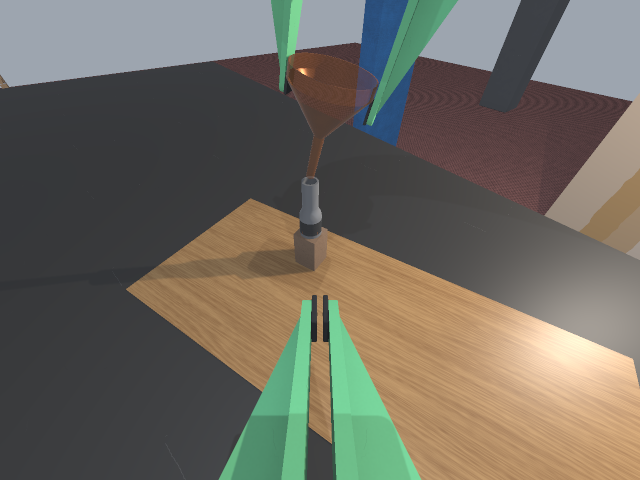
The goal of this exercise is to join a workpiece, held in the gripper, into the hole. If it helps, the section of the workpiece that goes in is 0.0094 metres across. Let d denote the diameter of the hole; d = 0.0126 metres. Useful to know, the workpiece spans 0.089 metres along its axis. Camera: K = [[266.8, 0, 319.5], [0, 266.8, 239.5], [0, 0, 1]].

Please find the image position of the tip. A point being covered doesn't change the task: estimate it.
[310, 176]
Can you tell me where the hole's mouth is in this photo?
[310, 181]
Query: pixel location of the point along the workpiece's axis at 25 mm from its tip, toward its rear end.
[315, 152]
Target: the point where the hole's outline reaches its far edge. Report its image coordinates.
[310, 177]
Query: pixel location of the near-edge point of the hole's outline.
[310, 184]
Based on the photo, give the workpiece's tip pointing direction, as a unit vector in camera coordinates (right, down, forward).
[-0.22, 0.65, 0.73]
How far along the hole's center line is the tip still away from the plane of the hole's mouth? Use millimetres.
3.6 mm
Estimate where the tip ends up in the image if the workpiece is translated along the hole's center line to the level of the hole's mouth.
[310, 179]
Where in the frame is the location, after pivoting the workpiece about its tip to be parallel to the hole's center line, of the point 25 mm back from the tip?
[309, 151]
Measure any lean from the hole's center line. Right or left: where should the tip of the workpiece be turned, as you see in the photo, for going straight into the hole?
right
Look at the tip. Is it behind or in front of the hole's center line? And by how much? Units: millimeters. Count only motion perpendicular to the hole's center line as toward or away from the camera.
2.1 mm behind
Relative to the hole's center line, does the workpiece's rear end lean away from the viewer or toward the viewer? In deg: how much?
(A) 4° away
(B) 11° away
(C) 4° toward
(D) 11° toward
C
